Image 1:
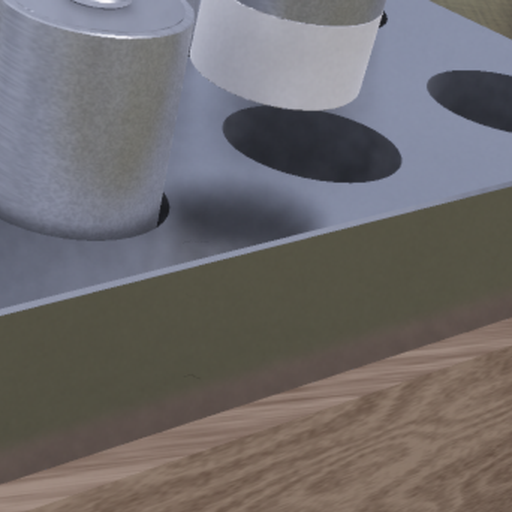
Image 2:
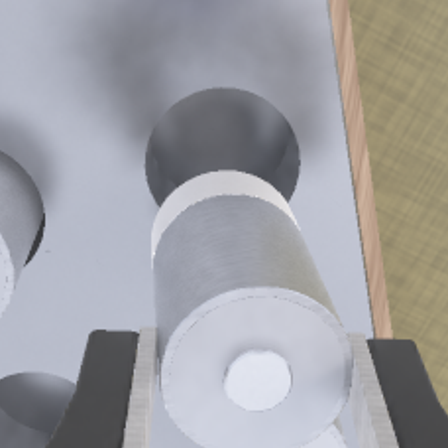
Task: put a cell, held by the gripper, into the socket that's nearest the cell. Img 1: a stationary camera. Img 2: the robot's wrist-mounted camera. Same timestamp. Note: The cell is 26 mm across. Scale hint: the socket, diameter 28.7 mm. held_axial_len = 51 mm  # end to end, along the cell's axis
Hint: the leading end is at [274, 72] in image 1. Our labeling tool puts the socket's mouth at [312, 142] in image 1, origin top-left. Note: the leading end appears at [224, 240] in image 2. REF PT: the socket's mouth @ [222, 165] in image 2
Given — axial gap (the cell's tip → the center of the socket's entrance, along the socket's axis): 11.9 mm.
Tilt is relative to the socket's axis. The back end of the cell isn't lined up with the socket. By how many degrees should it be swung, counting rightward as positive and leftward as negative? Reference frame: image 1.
-2.1°

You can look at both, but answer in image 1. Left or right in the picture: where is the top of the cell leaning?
Right

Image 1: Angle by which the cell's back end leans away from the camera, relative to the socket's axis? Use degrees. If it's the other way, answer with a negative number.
-2.7

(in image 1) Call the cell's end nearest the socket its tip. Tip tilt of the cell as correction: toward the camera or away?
As correction, the tip should be tilted 2.7° toward the camera.

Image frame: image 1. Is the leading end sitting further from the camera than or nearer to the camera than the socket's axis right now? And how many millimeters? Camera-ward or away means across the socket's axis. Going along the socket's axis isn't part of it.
6 mm nearer
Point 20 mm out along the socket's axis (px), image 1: [342, 16]
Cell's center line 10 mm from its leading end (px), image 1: [290, 7]
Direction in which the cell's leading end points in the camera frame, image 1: [-0.17, 0.75, 0.64]
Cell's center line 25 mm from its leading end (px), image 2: [238, 299]
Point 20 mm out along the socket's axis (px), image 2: [225, 200]
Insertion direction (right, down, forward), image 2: [-0.01, -0.42, 0.91]
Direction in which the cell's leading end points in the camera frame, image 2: [-0.07, -0.42, 0.90]
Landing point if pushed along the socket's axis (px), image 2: [222, 217]
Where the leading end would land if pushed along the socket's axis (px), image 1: [257, 146]

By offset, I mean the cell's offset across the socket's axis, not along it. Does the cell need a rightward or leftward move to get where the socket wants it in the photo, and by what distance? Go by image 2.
Rightward, 1 mm

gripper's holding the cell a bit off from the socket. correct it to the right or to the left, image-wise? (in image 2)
to the right
